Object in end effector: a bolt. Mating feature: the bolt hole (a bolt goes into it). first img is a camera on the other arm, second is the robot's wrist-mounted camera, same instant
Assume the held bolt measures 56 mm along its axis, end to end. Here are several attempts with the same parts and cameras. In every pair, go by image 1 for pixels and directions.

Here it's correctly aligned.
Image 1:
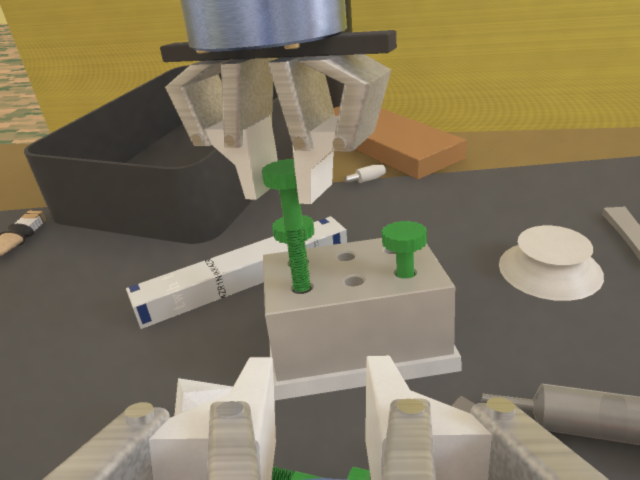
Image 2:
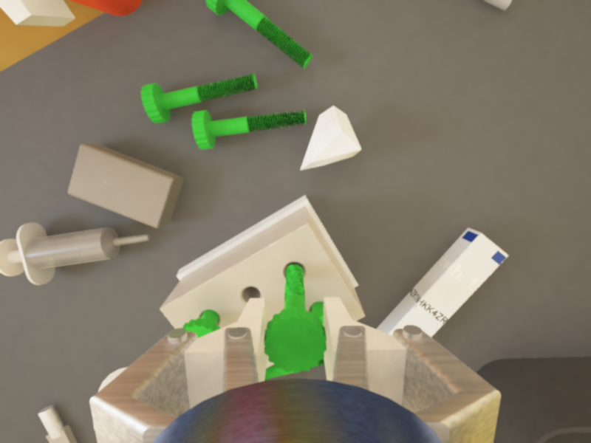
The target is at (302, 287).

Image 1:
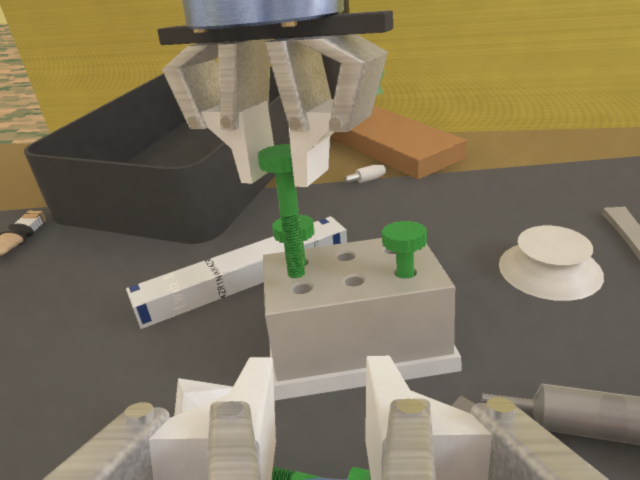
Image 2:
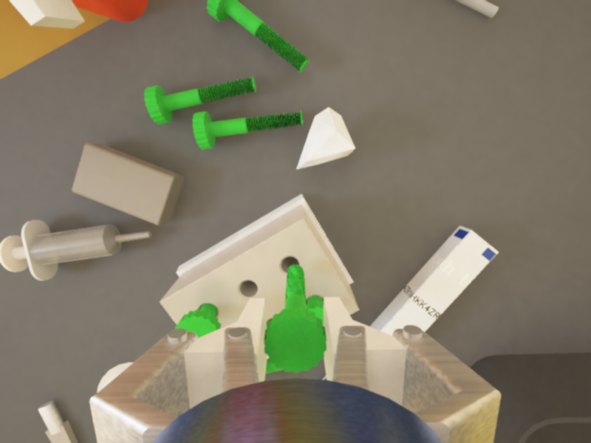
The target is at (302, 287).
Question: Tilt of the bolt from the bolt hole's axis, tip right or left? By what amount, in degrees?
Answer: left, 1 deg

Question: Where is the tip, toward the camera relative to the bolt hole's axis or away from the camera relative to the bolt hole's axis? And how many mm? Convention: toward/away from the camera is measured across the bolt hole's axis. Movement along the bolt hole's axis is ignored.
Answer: away, 1.9 mm

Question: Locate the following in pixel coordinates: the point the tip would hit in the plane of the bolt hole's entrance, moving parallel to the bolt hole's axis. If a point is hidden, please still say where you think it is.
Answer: (298, 285)

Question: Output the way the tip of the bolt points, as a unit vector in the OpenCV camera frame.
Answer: [0.08, 0.89, 0.44]

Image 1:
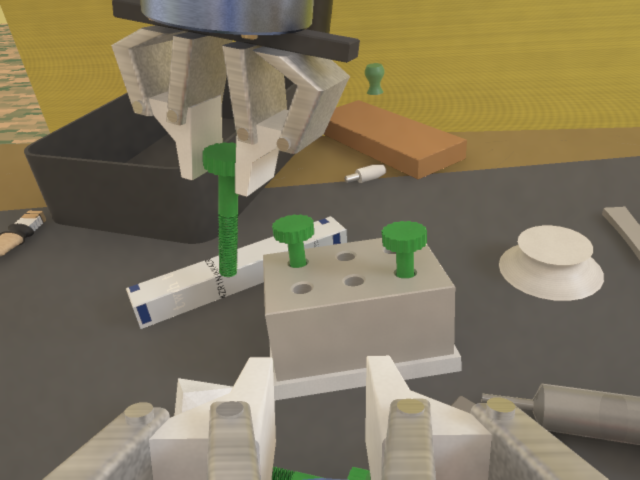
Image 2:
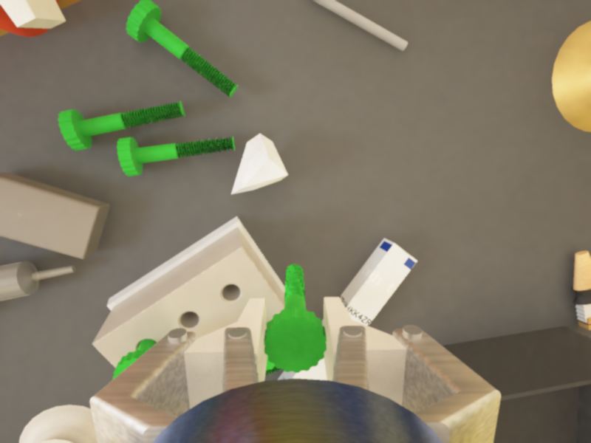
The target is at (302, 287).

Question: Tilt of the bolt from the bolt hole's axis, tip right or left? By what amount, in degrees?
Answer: left, 10 deg

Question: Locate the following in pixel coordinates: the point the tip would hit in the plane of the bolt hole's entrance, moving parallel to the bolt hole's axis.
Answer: (232, 293)

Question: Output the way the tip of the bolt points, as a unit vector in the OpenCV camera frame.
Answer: [-0.09, 0.85, 0.52]

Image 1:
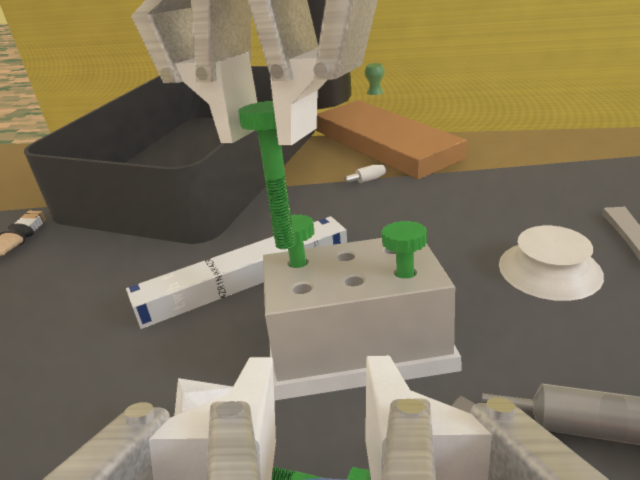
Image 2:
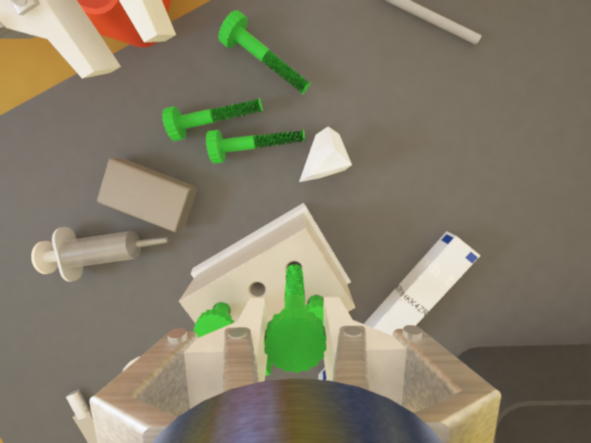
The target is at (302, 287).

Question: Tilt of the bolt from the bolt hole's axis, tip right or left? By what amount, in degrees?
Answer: 0 deg

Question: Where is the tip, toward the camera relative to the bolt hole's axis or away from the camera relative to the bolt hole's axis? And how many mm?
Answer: toward, 8.1 mm

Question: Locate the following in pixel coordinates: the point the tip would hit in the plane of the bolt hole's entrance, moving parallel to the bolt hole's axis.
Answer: (292, 298)

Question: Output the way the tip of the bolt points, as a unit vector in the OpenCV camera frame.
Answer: [0.10, 0.89, 0.45]

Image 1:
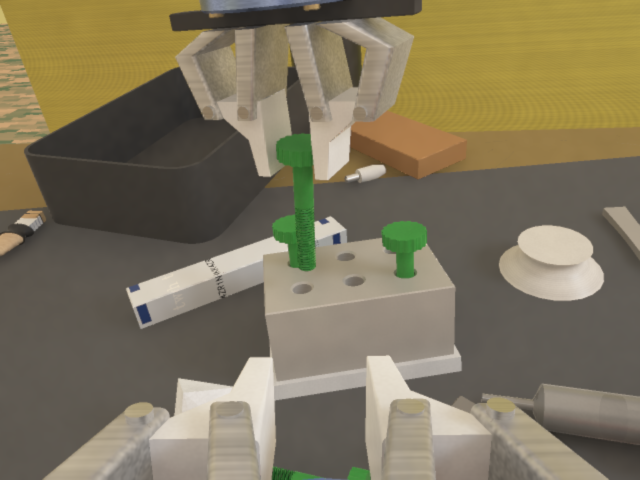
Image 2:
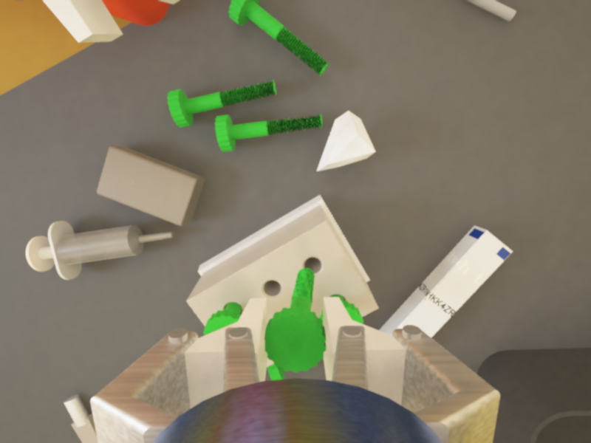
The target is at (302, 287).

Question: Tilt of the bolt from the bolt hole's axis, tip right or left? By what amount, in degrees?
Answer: left, 4 deg

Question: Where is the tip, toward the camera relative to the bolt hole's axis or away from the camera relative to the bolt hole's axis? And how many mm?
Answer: toward, 1.9 mm

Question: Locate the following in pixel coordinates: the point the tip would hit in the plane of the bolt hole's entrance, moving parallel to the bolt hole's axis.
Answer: (309, 288)

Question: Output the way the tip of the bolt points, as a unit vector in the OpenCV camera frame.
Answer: [0.02, 0.85, 0.52]

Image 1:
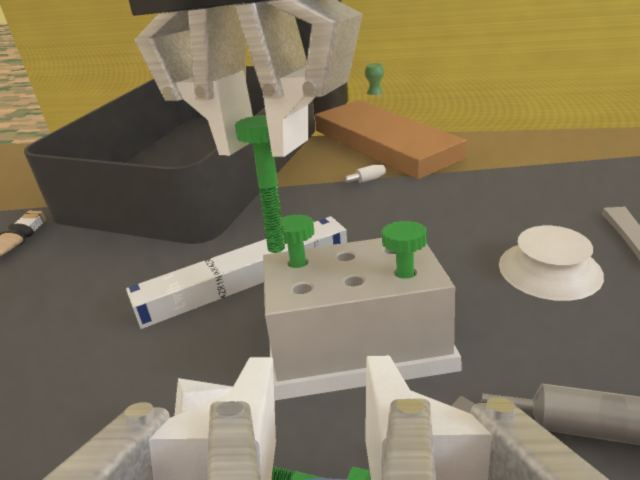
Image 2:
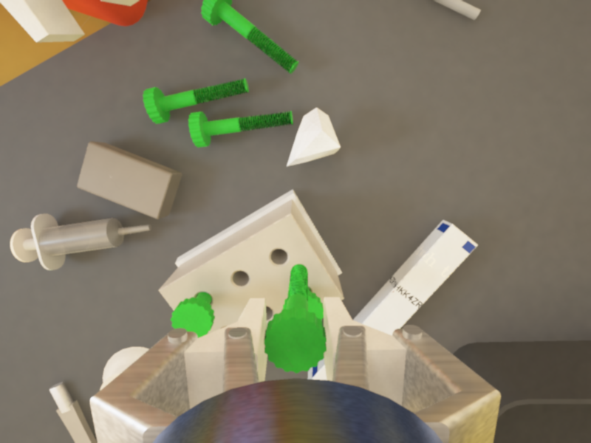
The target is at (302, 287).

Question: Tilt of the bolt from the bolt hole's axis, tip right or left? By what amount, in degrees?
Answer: left, 1 deg

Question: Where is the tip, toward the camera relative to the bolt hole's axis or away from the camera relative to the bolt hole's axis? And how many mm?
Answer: away, 5.2 mm

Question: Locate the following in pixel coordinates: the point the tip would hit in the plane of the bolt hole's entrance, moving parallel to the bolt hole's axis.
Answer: (282, 284)

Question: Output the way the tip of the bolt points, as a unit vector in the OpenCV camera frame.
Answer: [0.08, 0.88, 0.46]
